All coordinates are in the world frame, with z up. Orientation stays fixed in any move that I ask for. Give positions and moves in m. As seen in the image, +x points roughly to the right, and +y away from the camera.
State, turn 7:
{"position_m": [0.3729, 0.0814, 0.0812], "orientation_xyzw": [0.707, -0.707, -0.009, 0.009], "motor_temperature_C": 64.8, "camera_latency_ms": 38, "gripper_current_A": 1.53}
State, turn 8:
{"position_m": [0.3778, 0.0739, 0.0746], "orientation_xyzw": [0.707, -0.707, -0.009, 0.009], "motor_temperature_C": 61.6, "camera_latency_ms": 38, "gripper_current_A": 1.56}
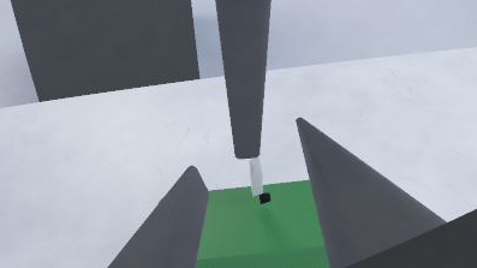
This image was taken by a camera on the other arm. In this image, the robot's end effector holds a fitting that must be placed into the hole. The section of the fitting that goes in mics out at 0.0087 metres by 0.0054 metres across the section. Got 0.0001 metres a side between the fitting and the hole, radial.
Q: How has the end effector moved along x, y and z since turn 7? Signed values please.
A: [0.0049, -0.0075, -0.0066]

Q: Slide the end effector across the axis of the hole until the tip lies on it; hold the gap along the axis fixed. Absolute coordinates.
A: [0.3817, 0.0758, 0.0746]

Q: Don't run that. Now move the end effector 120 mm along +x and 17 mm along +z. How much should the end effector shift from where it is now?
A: [0.1200, 0.0000, 0.0170]

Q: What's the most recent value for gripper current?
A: 1.56 A
